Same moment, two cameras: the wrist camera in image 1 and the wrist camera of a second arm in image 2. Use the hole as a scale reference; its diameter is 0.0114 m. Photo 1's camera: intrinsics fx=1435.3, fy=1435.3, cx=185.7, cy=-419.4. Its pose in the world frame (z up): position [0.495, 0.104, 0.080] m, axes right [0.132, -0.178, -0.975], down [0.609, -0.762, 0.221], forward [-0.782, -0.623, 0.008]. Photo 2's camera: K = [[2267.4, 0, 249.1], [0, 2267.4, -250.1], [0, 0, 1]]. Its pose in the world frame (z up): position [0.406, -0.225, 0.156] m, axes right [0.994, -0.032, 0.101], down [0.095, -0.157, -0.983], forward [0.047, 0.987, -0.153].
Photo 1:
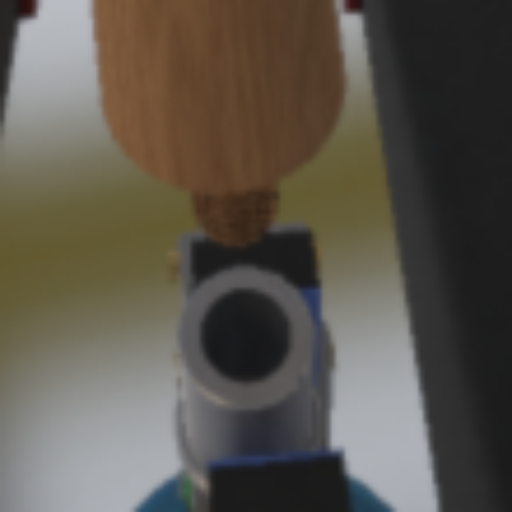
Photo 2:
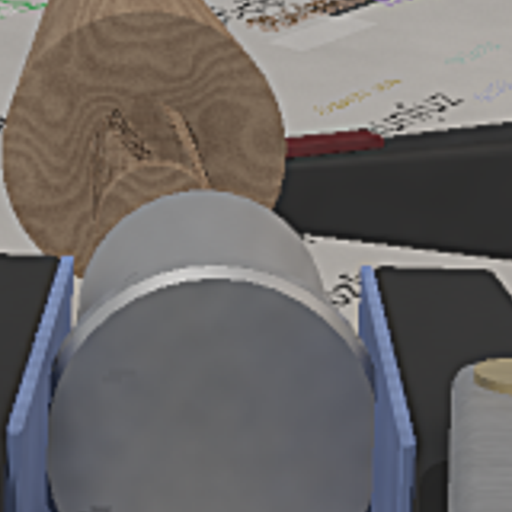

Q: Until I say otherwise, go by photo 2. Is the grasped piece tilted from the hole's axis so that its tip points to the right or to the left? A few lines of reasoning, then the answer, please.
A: Tip at [156, 221]
50 mm back along its center line: [133, 92]
If it were straight, that would be at [154, 110]
The difference has a component of 20.5 px to the left
At about 9.85 px/mm, that's 20.5 / 9.85 = 2.1 mm
Its tail end leans asin(2.1 / 50) = 2° that way, so its tip points to the right
Final answer: right

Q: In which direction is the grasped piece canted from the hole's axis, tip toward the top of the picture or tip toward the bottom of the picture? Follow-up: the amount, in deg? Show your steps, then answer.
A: Tip at [156, 221]
50 mm back along its center line: [133, 92]
If it were straight, that would be at [154, 110]
The difference has a component of 18.7 px toward the top of the picture
At about 9.81 px/mm, that's 18.7 / 9.81 = 1.9 mm
Its tail end leans asin(1.9 / 50) = 2° that way, so its tip points toward the bottom of the picture
Final answer: down, 2°

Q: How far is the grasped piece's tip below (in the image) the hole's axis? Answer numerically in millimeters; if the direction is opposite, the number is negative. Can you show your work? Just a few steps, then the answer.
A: Tip at [156, 221], hole at [201, 312]
Gap along the axis ≈ 25.3 mm
Pushed straight in, it lands at [158, 305]
Its miss has a component of 7.5 px toward the top of the picture
Scale that way ≈ 14.52 px/mm
Offset = 7.5 / 14.52 = 0.5 mm
Final answer: -0.5

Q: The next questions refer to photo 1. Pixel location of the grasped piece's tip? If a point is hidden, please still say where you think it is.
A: [236, 205]

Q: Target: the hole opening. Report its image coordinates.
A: [245, 334]

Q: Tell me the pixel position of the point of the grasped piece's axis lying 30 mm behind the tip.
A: [218, 42]

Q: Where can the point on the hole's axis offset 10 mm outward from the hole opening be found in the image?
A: [244, 295]

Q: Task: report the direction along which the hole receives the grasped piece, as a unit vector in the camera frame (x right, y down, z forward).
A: [0.04, 0.78, 0.62]

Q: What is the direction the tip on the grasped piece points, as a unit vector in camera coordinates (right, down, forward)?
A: [0.08, 0.81, 0.58]

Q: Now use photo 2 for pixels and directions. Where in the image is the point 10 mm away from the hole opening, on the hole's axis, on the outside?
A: [198, 275]

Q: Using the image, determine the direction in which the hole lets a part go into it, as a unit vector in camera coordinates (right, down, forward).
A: [0.05, 0.02, -1.00]

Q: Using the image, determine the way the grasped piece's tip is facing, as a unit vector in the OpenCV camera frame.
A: [0.09, 0.06, -0.99]

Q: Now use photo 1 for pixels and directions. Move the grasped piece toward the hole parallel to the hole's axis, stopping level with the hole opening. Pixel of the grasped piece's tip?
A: [239, 310]

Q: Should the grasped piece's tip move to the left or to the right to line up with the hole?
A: right

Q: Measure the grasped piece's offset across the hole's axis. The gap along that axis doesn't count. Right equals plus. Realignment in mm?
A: 0.6 mm
